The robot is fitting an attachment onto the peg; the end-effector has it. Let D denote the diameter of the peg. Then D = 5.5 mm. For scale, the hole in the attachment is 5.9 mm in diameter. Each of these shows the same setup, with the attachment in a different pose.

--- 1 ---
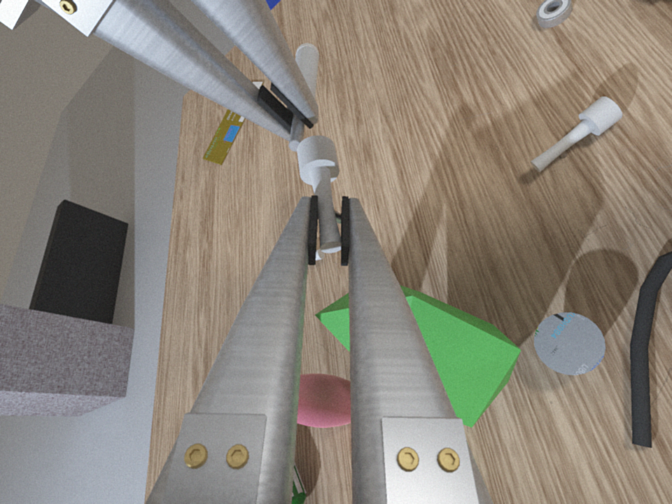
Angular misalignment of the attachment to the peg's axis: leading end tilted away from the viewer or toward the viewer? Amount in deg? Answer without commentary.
12° toward

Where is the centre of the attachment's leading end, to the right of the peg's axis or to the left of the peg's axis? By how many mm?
8.2 mm right

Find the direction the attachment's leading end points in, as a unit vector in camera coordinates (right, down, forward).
[-0.14, -0.87, 0.47]

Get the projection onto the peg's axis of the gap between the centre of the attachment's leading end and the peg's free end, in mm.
2.1

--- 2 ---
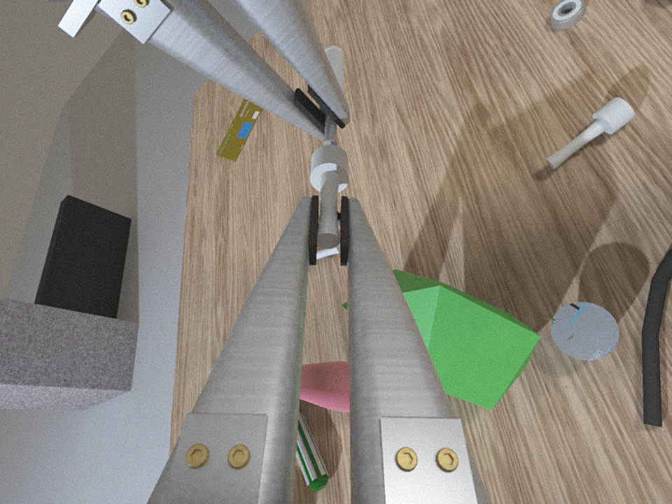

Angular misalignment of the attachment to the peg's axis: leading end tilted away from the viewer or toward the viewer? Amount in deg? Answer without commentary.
0°

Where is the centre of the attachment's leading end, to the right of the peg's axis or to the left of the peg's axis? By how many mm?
0.0 mm

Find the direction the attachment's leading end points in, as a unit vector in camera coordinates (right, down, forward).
[0.01, -0.76, 0.65]

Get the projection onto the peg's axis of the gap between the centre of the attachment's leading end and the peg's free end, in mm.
10.1

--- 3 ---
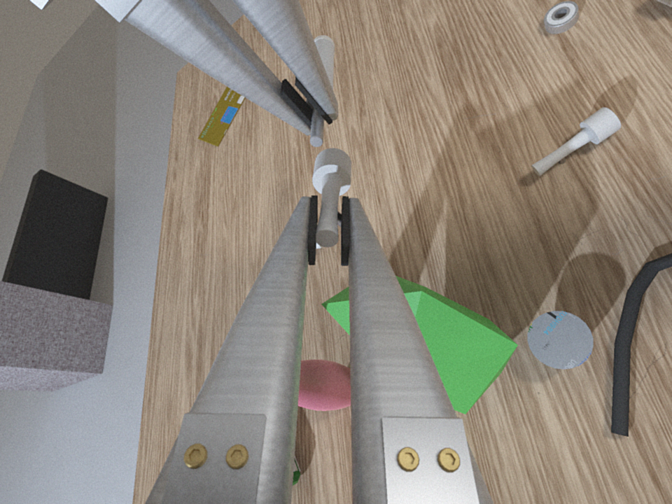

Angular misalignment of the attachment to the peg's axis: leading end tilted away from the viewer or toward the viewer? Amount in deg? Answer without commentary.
5° away

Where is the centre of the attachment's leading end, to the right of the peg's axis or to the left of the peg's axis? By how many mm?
7.3 mm right

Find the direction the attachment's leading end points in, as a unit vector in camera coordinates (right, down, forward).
[0.04, -0.71, 0.70]

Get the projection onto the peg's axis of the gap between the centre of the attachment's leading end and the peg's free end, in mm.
6.3

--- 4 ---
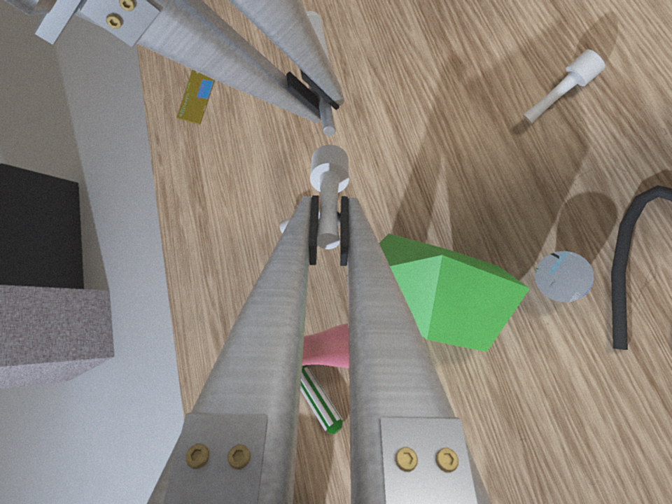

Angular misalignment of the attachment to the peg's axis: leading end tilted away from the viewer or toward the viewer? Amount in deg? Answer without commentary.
10° away

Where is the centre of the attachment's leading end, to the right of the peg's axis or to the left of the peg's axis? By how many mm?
1.9 mm left

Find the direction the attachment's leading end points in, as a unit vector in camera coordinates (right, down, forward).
[0.01, -0.76, 0.65]

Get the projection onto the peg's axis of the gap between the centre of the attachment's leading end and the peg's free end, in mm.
16.8
